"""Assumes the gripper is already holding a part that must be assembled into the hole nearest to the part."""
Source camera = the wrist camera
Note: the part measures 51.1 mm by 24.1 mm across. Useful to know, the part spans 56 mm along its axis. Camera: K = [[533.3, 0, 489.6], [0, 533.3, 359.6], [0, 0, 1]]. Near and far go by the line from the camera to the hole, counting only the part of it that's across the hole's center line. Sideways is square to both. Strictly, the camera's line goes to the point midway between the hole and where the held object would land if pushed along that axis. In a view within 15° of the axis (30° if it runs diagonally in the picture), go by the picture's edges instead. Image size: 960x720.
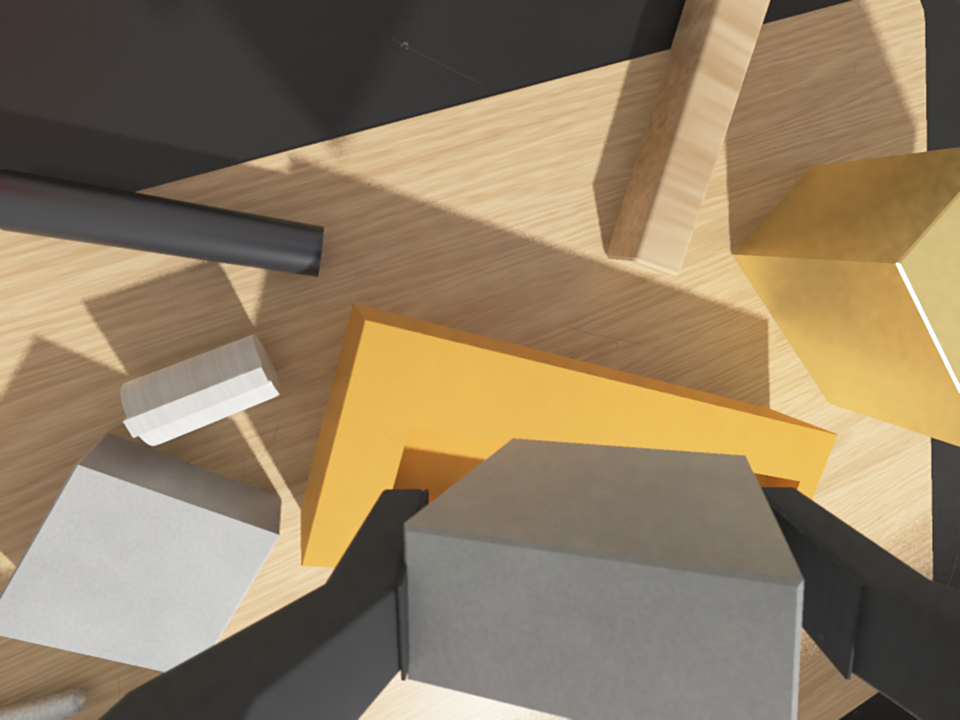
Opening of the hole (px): (480,481)
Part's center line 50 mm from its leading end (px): (585,614)
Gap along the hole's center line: 50.6 mm
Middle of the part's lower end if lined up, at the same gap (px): (550,577)
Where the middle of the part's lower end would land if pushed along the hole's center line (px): (531,423)
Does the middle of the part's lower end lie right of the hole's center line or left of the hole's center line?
Right
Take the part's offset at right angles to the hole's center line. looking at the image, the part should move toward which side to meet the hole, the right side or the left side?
the left side
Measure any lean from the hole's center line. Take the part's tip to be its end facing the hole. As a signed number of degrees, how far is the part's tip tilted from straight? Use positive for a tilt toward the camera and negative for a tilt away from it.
-33°
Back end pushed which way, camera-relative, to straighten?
Away from the camera.
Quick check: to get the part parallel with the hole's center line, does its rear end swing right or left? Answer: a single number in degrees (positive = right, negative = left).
23
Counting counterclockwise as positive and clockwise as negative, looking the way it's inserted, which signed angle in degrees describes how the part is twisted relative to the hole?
18°
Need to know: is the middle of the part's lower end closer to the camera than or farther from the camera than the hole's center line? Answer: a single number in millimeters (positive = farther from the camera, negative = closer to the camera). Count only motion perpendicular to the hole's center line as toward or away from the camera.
-2.1
